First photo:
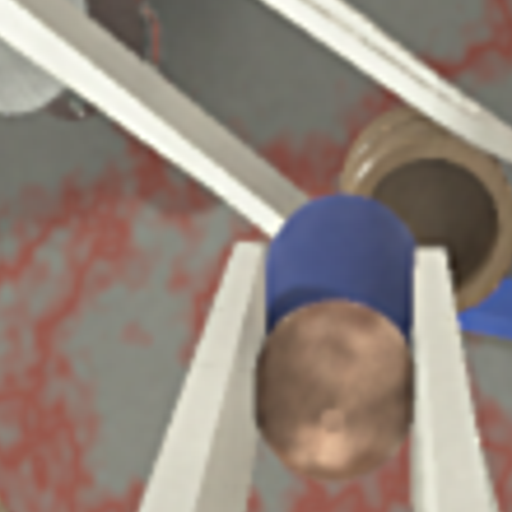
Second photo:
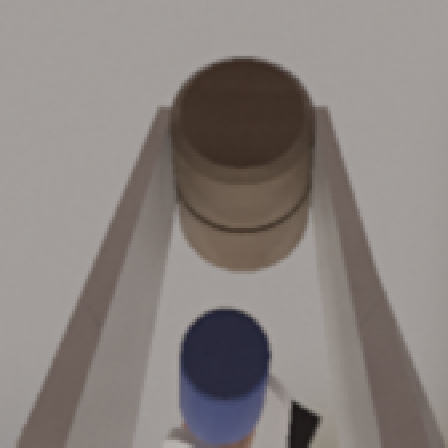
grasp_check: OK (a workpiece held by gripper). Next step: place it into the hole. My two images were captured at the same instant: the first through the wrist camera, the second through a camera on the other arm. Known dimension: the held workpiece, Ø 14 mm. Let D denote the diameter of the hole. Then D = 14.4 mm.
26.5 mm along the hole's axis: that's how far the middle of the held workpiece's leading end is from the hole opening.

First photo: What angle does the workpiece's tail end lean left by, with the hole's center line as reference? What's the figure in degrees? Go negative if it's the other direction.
1

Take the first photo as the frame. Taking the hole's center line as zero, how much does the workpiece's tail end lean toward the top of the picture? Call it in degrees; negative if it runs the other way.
-3

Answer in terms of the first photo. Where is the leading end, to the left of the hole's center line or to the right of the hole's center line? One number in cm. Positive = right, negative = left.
-0.90

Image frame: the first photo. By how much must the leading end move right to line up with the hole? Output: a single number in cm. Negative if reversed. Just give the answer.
0.90

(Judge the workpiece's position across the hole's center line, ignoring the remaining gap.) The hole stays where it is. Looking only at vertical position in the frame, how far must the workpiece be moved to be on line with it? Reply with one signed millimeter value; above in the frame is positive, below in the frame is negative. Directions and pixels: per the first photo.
-1.8 mm

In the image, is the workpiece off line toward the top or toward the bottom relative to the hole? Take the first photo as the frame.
Toward the top
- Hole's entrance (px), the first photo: (430, 227)
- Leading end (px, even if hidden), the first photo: (343, 270)
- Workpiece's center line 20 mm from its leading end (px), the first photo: (338, 344)
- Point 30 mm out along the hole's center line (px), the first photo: (445, 300)
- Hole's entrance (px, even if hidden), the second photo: (243, 208)
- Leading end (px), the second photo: (225, 352)
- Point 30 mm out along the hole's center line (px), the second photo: (245, 304)
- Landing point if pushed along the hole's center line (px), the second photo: (221, 269)
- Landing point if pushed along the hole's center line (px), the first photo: (344, 210)
